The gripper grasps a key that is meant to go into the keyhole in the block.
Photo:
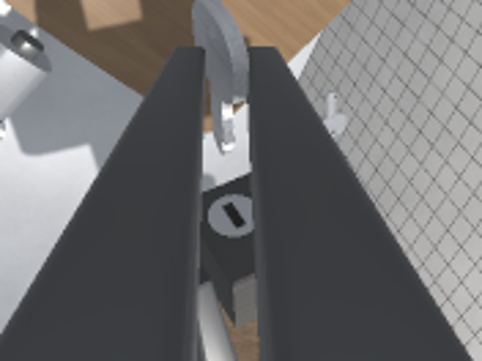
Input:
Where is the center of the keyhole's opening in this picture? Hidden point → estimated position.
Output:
(234, 215)
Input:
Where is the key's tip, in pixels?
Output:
(225, 150)
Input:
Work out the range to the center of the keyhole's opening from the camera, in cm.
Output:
18.3 cm
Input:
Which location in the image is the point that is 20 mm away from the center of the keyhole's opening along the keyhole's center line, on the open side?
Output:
(231, 170)
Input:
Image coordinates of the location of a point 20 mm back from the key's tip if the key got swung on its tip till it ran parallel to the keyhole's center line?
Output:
(221, 93)
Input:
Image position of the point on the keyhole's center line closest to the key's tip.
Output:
(230, 153)
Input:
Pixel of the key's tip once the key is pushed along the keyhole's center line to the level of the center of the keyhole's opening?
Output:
(229, 212)
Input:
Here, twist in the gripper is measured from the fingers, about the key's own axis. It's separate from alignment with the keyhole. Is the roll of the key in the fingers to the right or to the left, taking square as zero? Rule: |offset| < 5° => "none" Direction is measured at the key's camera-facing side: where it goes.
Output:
Right
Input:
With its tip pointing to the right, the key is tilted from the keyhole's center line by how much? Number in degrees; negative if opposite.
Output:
-0.4
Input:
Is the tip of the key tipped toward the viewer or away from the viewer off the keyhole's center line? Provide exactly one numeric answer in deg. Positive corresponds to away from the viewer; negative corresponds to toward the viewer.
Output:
-1.1
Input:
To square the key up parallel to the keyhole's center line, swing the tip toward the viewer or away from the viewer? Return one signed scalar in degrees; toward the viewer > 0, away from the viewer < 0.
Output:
-1.1
